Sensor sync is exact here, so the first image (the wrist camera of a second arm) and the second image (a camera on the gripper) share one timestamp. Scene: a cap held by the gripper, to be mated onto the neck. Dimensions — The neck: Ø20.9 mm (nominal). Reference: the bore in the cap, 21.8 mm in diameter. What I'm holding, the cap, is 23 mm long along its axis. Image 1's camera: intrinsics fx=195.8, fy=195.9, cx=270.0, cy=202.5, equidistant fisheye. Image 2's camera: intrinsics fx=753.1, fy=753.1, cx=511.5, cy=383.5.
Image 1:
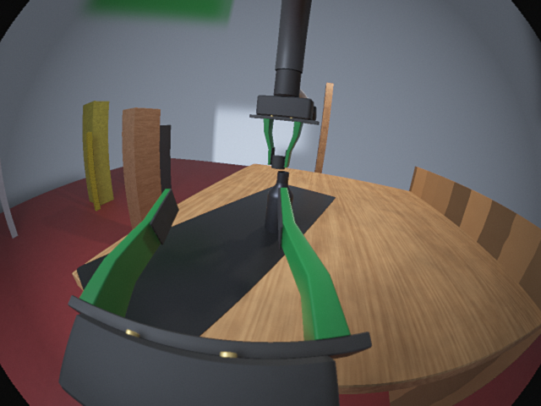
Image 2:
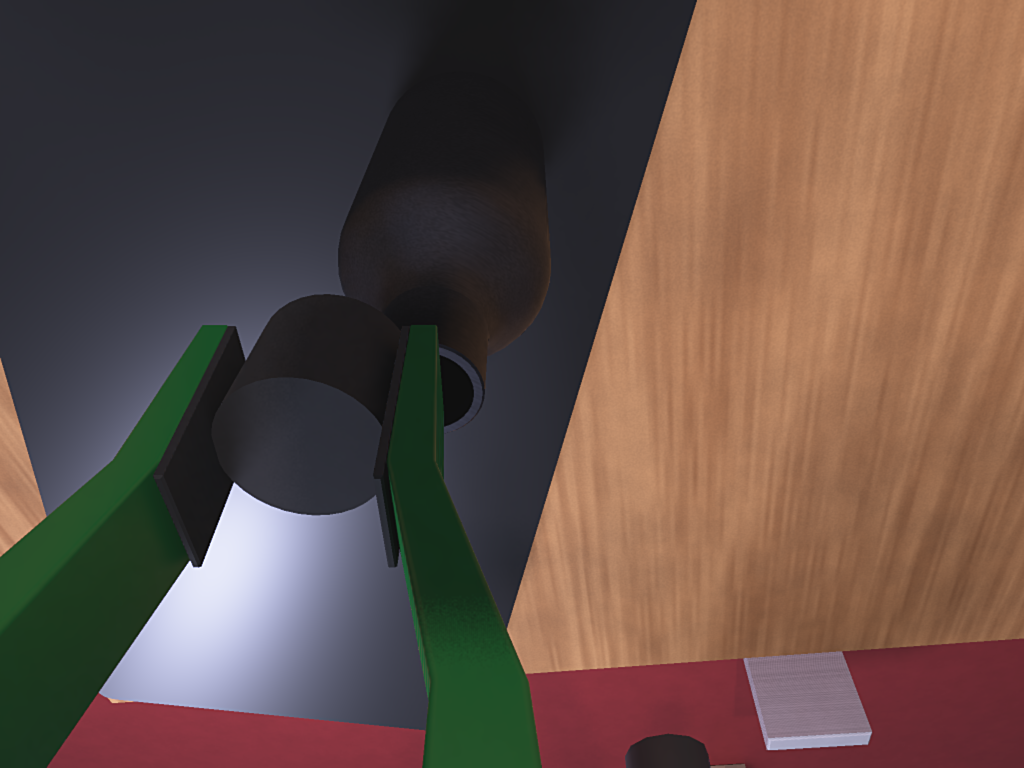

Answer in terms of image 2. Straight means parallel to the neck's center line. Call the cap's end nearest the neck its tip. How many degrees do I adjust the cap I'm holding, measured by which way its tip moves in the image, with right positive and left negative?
-2°
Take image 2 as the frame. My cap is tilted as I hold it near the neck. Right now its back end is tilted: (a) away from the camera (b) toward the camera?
b
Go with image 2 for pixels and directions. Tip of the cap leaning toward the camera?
No
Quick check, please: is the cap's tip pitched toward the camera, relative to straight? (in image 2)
No
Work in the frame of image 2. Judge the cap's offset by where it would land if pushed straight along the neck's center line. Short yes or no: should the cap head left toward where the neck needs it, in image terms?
No
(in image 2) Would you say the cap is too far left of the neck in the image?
Yes
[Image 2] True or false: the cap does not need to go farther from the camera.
False
